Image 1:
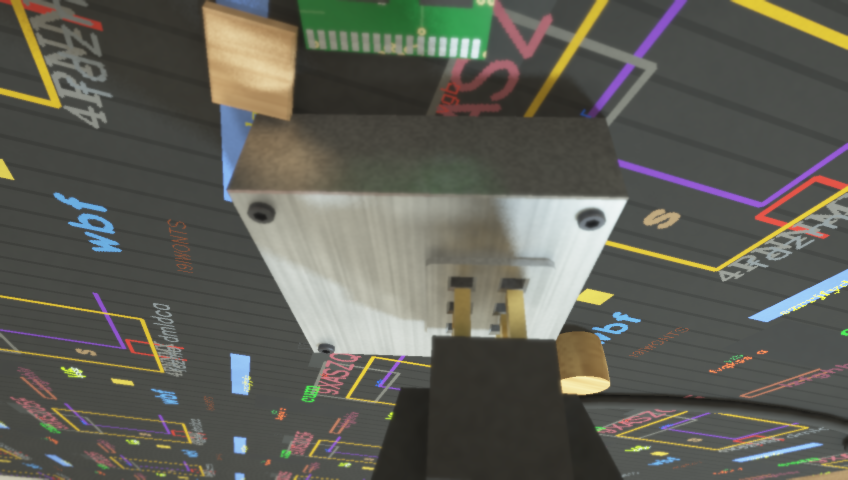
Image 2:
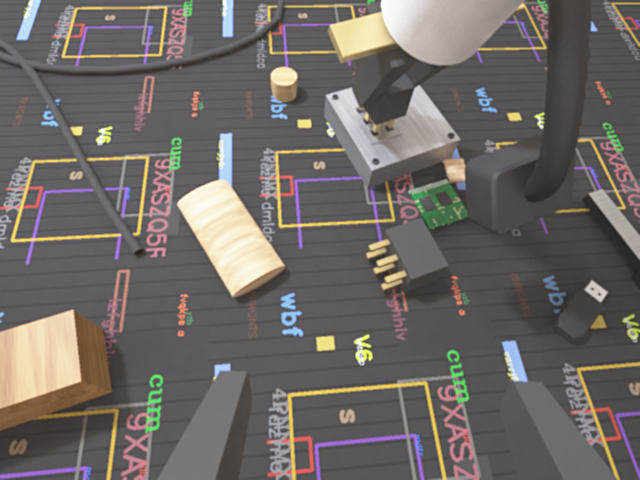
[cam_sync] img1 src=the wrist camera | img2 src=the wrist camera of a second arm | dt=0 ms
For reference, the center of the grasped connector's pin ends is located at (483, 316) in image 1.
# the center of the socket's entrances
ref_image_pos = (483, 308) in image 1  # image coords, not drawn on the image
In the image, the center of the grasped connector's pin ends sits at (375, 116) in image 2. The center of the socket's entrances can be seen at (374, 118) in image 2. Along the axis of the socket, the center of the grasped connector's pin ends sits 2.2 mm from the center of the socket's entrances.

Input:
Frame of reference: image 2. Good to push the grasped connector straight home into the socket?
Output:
Yes. It's lined up and straight, so guide it straight in.
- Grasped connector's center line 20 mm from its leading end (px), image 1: (486, 396)
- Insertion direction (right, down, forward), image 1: [0.04, -0.81, 0.59]
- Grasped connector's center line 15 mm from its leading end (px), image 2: (378, 101)
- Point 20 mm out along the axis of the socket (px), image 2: (379, 98)
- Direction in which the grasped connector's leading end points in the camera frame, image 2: [-0.05, 0.46, 0.89]
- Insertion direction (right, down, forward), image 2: [-0.05, 0.46, 0.89]
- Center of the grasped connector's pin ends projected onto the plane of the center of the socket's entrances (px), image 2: (374, 118)
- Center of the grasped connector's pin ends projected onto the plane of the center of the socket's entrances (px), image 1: (483, 308)

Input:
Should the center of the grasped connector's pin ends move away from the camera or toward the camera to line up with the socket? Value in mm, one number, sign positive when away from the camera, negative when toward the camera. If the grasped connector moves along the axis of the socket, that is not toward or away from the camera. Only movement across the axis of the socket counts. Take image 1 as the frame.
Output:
0.0
